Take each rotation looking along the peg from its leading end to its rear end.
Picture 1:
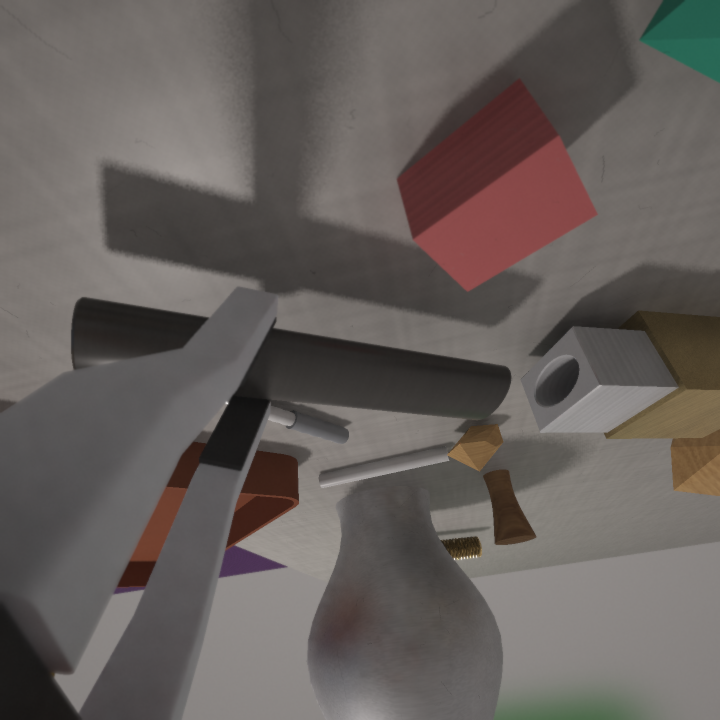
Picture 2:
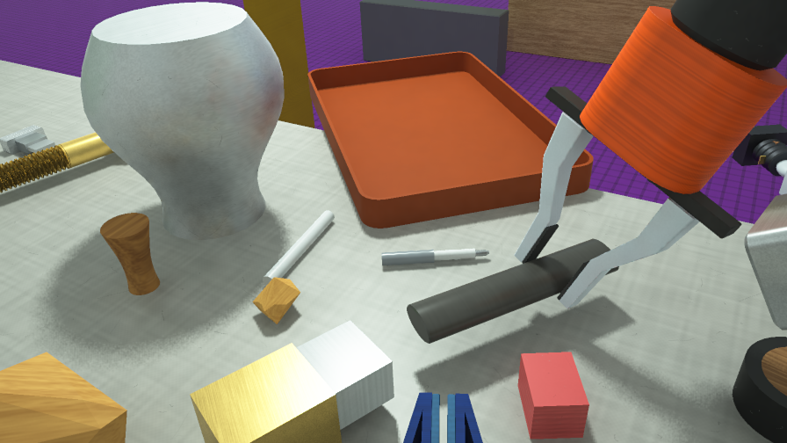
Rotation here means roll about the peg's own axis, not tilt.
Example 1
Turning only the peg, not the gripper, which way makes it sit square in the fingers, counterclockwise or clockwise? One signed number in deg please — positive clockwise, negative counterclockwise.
11
